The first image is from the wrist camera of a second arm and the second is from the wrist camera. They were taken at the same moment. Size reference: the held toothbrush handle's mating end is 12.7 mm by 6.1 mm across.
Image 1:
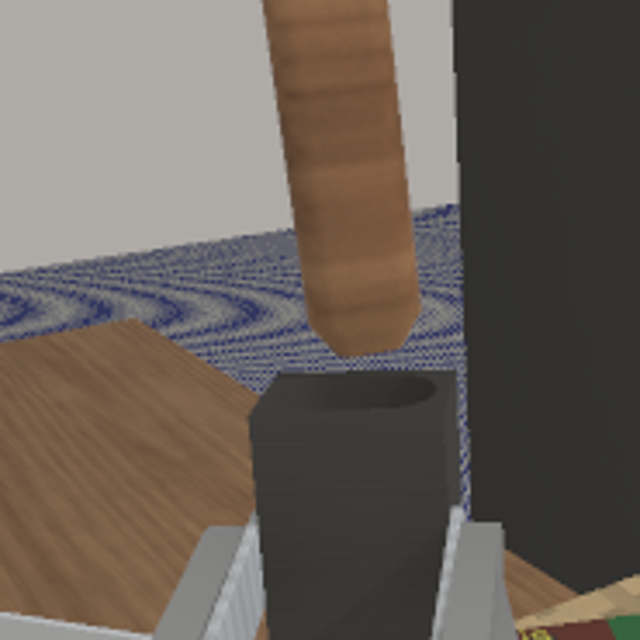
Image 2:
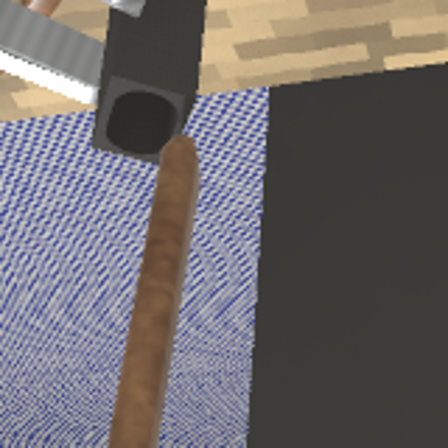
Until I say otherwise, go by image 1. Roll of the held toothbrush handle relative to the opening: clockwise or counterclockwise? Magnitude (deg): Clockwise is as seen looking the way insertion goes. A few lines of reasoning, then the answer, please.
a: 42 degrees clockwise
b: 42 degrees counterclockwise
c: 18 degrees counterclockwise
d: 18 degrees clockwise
Across its leading end, its midline runs from (335, 354) to (402, 342)
Matched to the opening, that would run from (336, 350) to (403, 346)
So it's rolled about 18° counterclockwise
Final answer: c

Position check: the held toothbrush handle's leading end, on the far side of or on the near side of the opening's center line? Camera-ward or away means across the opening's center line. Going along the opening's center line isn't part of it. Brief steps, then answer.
Image 1: leading end at (369, 348), opening at (357, 391)
Image 2: leading end at (184, 149), opening at (141, 124)
Let g be the gap along the axis, d the offset away from image 1's camera, and s the offset to the right in image 1
s ≈ 1.6 mm
In image 1 it looks 4.8 mm out along the axis: 0.94 g + 0.34 d = 4.8
In image 2 it looks 7.5 mm across the axis (right is positive): 1.0 d + 0.06 s = 7.5
Solving: g = 2.4 mm, d = 7.4 mm
Final answer: Far side

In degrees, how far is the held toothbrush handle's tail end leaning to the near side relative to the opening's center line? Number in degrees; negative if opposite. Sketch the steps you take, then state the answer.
If it were straight, the held toothbrush handle would be seen about 72° from end-on
It's seen about 69° from end-on
Its tail end leans 72 - 69 = 3° to the near side, so its leading end points to the far side
Final answer: 3

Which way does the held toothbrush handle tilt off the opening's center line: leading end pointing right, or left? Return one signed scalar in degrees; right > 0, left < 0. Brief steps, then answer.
Leading end at (369, 348)
30 mm back along its center line: (336, 86)
If it were straight, that would be at (353, 83)
The difference has a component of 16.6 px left
At about 9.61 px/mm, that's 16.6 / 9.61 = 1.7 mm
Its tail end leans asin(1.7 / 30) = 3° that way, so its leading end points right
Final answer: 3
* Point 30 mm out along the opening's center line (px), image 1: (339, 115)
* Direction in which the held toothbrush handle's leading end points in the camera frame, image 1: [0.05, 0.94, 0.34]
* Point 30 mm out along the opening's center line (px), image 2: (121, 286)
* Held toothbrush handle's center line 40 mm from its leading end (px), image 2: (147, 361)
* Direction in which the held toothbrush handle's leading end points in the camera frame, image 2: [0.09, -0.92, 0.39]
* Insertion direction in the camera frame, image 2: [0.04, -0.94, 0.33]
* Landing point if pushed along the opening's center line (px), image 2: (185, 137)
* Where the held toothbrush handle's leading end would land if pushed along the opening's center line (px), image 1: (370, 368)

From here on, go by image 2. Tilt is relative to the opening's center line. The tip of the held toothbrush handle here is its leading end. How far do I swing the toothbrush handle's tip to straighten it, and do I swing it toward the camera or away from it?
3°, toward the camera

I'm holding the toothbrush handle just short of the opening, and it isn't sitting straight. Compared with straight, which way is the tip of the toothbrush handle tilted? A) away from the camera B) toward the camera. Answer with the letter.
A
